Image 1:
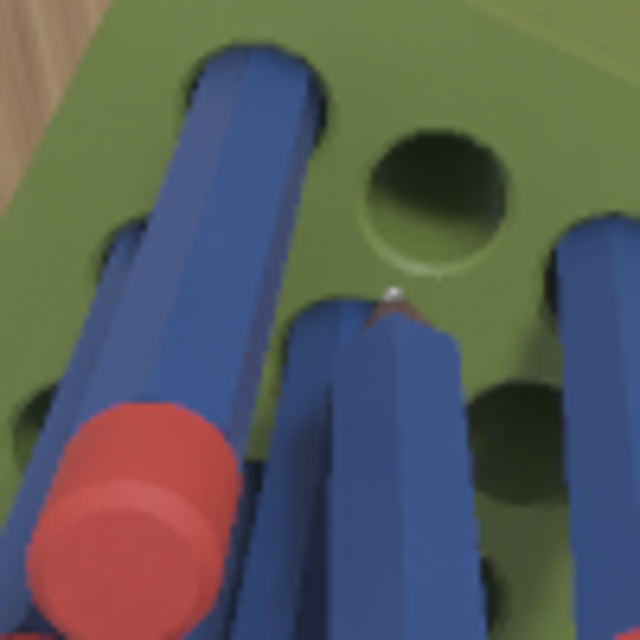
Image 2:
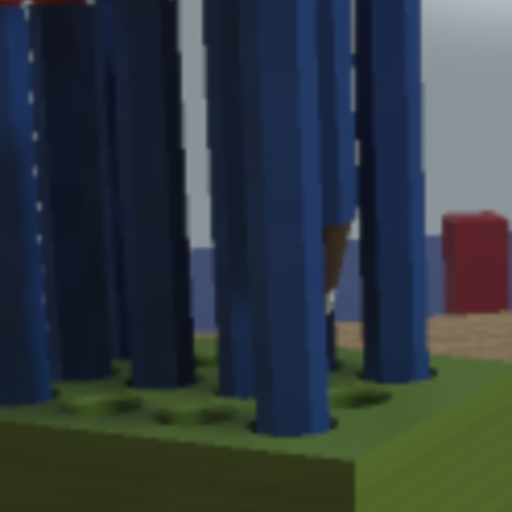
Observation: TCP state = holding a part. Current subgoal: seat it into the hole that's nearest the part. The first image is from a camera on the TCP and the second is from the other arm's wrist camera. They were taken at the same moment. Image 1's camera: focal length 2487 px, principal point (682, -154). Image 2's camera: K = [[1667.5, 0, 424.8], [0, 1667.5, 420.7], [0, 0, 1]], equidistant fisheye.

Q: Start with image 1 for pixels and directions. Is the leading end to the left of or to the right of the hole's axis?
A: Left

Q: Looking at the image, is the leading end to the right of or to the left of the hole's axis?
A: Left

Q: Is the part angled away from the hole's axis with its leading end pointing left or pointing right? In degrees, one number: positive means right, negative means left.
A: -4

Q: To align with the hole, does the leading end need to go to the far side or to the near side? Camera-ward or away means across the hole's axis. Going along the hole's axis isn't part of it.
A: Near side
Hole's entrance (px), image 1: (436, 202)
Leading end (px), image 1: (394, 295)
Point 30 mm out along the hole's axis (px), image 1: (423, 372)
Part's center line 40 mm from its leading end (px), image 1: (406, 581)
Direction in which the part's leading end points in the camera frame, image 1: [-0.13, -0.25, 0.96]
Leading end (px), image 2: (327, 313)
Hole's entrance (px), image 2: (347, 397)
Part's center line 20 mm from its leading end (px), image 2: (320, 174)
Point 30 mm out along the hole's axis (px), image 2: (340, 187)
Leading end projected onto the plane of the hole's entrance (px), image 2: (330, 393)
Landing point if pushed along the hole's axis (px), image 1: (400, 233)
